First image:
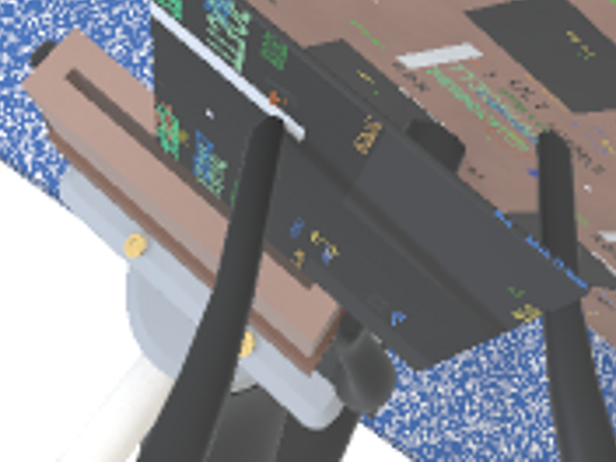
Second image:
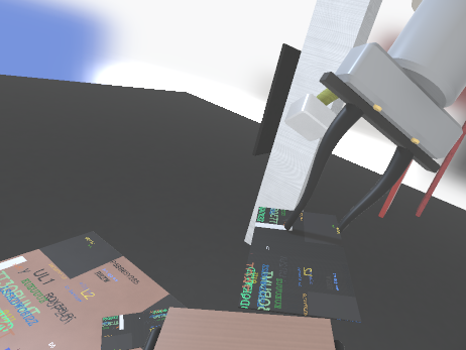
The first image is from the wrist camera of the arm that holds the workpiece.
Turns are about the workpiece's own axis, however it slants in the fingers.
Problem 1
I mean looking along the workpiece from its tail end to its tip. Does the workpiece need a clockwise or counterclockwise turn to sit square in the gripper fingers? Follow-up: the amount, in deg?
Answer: Counterclockwise, 32°
